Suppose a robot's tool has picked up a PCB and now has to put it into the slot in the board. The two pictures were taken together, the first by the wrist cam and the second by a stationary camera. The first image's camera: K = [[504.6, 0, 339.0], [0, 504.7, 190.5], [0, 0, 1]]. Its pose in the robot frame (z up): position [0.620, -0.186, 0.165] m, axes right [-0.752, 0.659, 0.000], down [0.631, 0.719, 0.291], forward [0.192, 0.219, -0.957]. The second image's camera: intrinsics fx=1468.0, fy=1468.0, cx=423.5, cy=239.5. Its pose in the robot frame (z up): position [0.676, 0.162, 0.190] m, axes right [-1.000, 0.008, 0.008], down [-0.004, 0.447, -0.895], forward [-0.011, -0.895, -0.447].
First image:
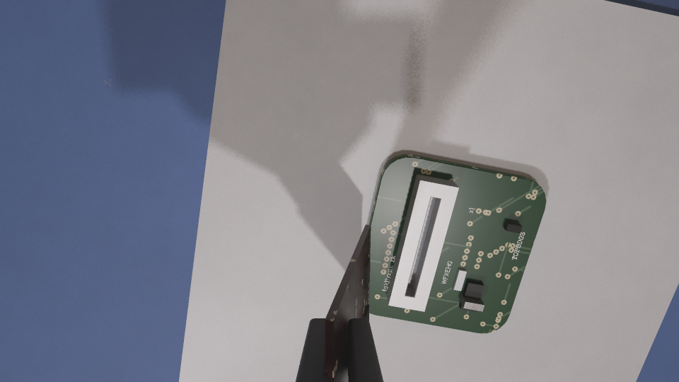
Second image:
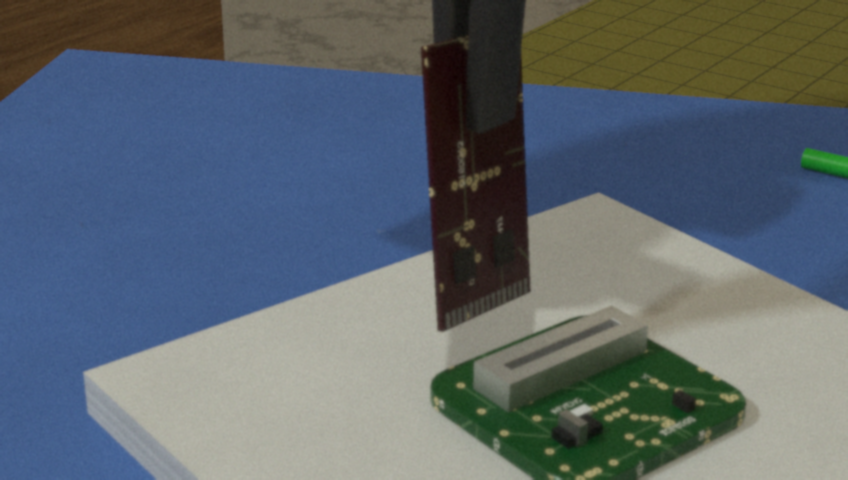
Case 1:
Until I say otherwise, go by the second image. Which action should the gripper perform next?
Swing the PCB's rear end 5° to the right and 10° nearer to the camera, pivoting on its tip. Turn it 11° clockwise, as seen from its rear end. Move the PCB 17.8 mm to the right and 4.6 mm nearer to the camera. Then push it straight in.
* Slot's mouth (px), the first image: (422, 248)
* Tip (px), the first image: (367, 275)
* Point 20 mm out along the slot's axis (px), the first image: (434, 278)
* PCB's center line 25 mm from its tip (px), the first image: (356, 311)
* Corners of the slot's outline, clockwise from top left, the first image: (431, 197), (440, 199), (414, 297), (405, 295)
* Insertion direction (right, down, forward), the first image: [0.00, -0.29, 0.96]
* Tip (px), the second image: (485, 311)
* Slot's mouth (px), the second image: (563, 343)
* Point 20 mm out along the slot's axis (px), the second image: (567, 264)
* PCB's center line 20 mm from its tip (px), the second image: (481, 226)
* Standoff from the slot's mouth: 4.6 mm
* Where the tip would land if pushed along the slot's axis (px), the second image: (485, 329)
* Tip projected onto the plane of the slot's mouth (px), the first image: (366, 268)
